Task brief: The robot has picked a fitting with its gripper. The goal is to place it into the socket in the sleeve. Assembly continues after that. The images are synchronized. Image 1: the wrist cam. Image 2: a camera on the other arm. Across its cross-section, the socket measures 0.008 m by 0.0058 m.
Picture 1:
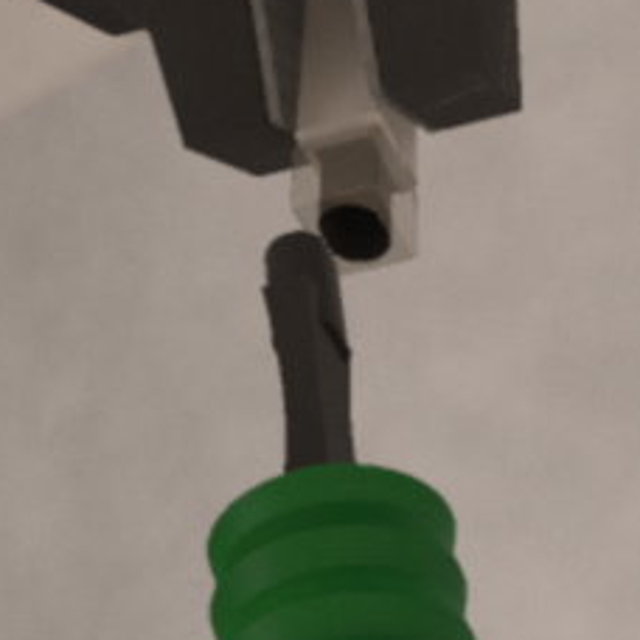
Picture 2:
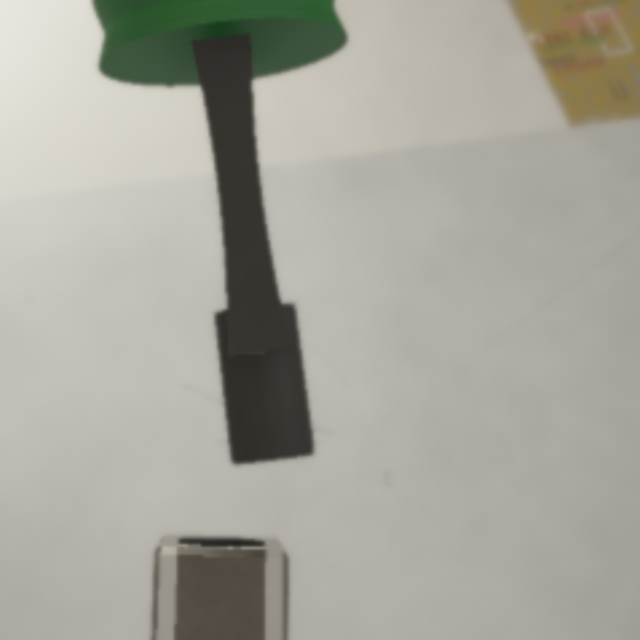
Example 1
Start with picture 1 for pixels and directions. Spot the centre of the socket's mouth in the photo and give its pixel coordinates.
[354, 233]
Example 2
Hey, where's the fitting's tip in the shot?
[300, 260]
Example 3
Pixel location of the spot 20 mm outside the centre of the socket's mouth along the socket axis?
[348, 428]
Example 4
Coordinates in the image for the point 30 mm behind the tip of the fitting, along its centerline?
[337, 582]
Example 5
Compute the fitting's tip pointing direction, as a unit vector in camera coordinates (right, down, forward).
[-0.12, -0.58, 0.81]
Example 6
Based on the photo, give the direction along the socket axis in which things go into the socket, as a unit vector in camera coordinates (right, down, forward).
[0.02, -0.61, 0.79]
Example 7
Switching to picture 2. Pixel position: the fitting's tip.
[273, 459]
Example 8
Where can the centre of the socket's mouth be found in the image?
[221, 541]
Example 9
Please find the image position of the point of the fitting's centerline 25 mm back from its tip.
[226, 83]
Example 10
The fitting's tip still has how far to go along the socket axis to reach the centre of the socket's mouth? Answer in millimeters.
5 mm
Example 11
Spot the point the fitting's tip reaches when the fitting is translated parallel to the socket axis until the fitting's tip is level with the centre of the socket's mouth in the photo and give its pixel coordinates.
[272, 548]
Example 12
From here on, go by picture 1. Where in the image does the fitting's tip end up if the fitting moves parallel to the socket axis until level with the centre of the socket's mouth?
[303, 212]
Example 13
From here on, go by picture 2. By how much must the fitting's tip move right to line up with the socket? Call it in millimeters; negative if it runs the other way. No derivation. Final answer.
-3
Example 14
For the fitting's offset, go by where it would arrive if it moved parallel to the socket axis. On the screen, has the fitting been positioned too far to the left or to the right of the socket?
It has been positioned too far to the right.
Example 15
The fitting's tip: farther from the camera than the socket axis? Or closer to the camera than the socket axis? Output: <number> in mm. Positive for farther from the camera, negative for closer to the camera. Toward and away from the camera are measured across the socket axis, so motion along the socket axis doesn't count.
-4
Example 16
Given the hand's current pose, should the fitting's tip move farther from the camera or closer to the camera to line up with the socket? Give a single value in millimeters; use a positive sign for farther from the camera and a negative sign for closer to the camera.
+4
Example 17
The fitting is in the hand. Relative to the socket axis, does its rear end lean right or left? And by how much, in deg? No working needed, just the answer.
Left, 8°
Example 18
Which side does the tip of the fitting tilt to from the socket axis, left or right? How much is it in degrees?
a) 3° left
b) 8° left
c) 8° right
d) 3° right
c
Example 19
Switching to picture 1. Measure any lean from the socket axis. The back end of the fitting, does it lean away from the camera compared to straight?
No
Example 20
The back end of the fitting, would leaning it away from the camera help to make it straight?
Yes
